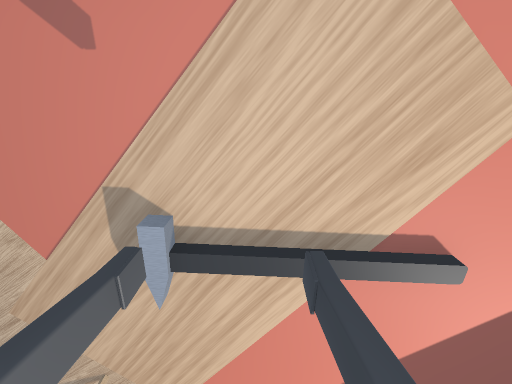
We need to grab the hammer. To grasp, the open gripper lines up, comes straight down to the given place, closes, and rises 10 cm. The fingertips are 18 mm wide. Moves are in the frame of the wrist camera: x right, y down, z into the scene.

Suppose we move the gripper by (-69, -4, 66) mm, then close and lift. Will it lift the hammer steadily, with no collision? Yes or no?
No

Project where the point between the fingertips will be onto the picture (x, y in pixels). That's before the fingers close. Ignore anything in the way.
(144, 234)

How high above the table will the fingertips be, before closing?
28 mm

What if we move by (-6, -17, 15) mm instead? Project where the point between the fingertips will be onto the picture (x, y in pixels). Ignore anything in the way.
(216, 225)

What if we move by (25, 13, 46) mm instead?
(269, 263)

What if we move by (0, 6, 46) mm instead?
(232, 253)
